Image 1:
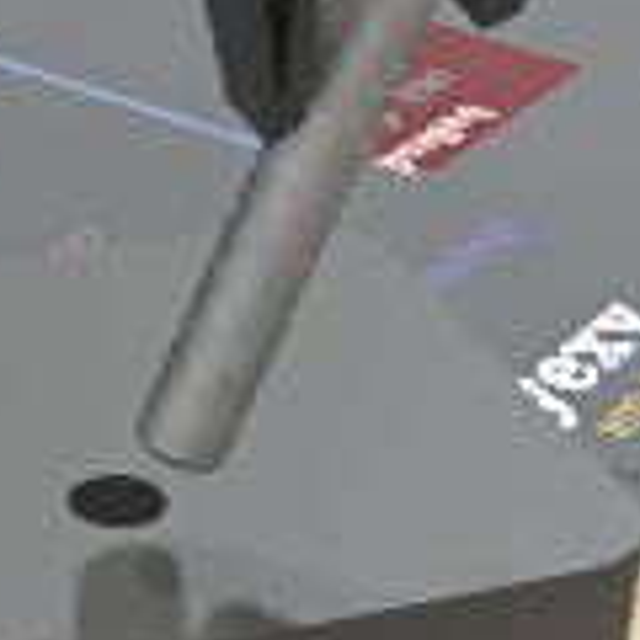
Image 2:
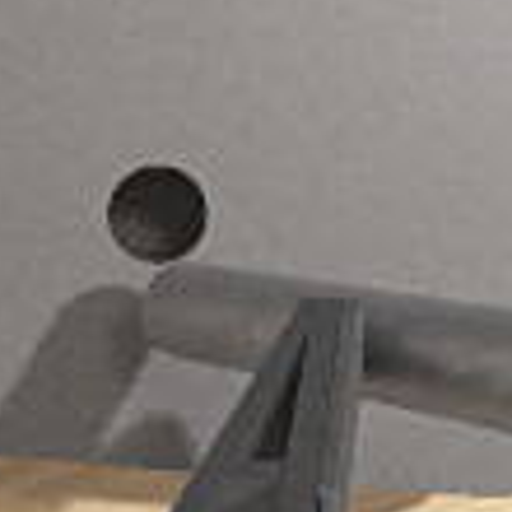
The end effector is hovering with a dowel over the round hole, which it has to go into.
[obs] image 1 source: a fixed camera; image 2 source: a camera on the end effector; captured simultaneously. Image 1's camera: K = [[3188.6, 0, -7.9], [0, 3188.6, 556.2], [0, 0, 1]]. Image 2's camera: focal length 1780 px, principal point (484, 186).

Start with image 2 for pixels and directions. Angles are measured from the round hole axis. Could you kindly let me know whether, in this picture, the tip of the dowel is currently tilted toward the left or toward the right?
The tip is tilted toward the left.

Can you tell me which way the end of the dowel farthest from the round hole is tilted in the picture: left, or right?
Right

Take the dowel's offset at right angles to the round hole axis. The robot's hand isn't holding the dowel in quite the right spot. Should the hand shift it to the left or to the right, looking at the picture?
It should shift it to the left.

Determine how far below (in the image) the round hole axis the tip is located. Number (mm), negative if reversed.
9.6

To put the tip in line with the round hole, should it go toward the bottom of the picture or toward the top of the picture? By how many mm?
9.6 mm up

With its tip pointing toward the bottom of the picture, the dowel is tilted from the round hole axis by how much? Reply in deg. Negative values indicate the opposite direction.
-1
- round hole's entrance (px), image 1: (117, 501)
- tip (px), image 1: (174, 454)
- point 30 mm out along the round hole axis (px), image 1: (129, 264)
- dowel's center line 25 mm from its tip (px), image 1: (268, 249)
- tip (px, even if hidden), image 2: (178, 307)
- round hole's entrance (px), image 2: (158, 214)
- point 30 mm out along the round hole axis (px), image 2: (188, 230)
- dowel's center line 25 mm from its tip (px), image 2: (307, 331)
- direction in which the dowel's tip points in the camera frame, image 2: [-0.64, -0.04, 0.77]
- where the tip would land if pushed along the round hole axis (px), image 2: (167, 297)
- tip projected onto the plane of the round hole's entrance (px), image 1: (169, 540)
